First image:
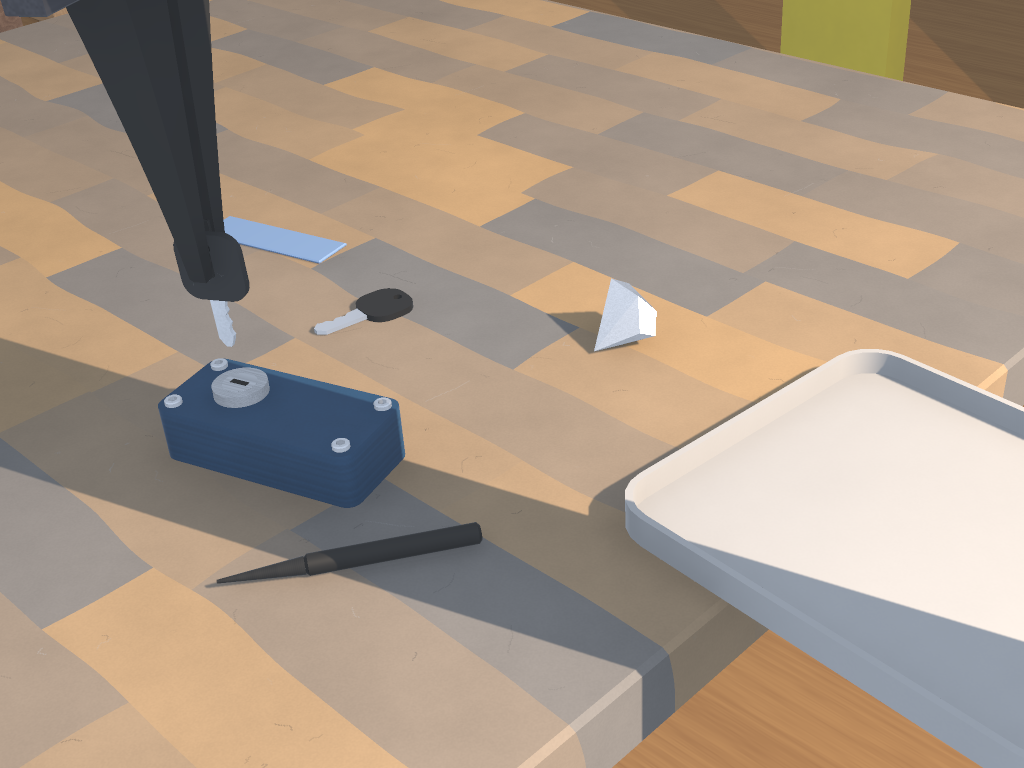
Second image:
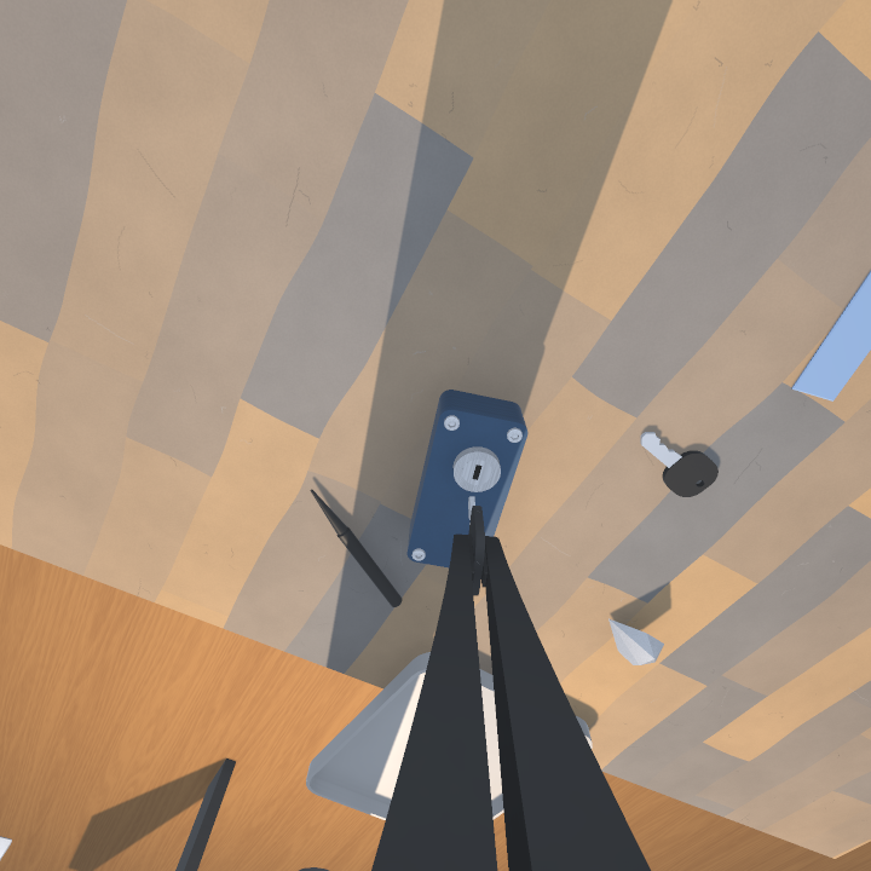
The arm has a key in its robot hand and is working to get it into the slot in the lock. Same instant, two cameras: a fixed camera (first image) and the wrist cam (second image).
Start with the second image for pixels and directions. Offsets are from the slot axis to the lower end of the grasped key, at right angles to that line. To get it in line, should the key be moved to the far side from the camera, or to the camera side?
To the camera side, 1 mm.

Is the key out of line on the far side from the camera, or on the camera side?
On the far side from the camera, 1 mm.

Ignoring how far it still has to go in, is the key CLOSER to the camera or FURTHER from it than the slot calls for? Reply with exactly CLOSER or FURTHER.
FURTHER

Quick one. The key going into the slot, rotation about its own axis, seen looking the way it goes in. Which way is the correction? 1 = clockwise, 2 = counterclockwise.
1

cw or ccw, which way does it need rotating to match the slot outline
cw

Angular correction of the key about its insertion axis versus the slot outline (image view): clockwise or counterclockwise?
clockwise

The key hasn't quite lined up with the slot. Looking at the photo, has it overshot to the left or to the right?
It has overshot to the left.

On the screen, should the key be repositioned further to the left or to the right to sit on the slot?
It should be repositioned further to the right.

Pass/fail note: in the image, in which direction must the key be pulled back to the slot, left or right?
Right

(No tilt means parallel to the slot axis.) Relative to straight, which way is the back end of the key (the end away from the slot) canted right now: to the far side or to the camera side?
Camera side

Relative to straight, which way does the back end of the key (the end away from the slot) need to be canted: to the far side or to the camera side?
Far side

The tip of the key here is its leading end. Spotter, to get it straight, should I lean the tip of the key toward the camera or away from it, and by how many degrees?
Toward the camera, 2°
